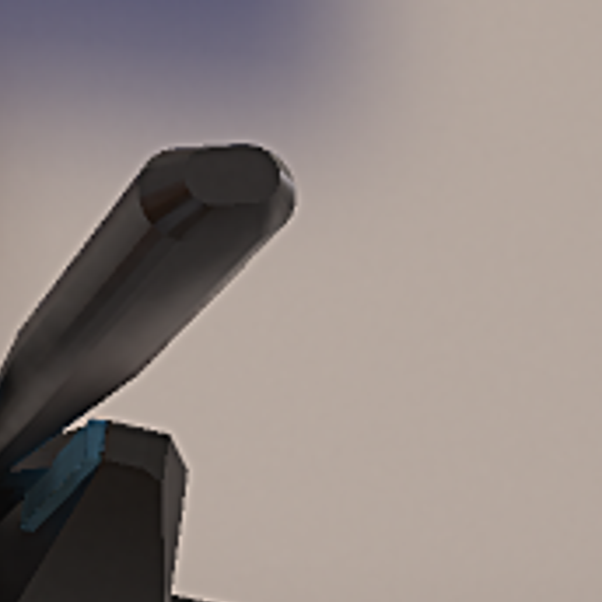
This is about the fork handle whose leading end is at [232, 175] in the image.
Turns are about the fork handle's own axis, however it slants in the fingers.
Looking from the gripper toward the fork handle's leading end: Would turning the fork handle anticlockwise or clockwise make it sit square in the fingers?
anticlockwise
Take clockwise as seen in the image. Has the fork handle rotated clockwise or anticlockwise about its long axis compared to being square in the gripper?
anticlockwise
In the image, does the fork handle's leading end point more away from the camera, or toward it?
toward
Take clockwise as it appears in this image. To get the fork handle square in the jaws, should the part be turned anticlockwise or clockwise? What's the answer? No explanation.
clockwise
